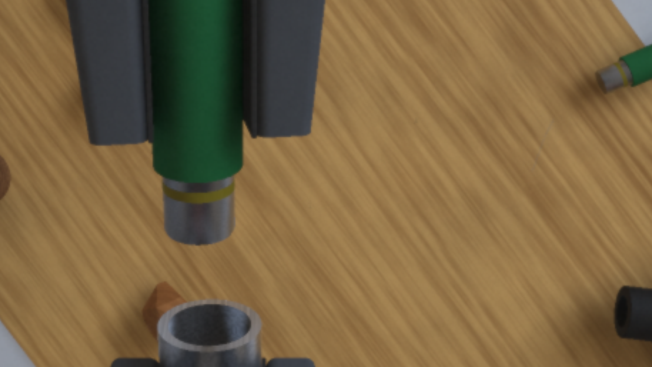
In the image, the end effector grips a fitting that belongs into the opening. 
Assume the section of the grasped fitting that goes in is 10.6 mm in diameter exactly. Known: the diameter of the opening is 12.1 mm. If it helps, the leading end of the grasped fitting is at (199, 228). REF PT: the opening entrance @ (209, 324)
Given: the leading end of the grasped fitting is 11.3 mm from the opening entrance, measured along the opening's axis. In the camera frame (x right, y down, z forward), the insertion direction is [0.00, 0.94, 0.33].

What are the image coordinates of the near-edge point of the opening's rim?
(210, 346)
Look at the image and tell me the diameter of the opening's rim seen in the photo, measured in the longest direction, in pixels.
83 px
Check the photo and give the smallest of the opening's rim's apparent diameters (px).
42 px
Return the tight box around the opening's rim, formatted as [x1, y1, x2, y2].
[168, 304, 250, 345]
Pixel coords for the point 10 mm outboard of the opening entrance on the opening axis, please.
(208, 261)
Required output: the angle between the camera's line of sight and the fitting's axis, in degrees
62°
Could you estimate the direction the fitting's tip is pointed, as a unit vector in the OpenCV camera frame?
[-0.01, 0.92, 0.40]
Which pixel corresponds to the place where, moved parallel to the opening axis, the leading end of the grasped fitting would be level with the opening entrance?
(201, 296)
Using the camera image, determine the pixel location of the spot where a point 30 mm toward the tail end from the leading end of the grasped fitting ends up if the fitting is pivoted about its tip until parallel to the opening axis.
(194, 29)
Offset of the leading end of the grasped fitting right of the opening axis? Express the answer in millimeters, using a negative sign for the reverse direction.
-1
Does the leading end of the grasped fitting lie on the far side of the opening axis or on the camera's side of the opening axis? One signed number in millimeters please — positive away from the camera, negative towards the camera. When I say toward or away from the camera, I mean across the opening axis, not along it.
9
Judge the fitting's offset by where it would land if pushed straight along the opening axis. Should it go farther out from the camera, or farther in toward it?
Farther in toward the camera, 9 mm.
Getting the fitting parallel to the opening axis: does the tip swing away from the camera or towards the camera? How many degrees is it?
Towards, 4°
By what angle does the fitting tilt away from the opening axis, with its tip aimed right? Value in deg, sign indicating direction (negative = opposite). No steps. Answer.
0
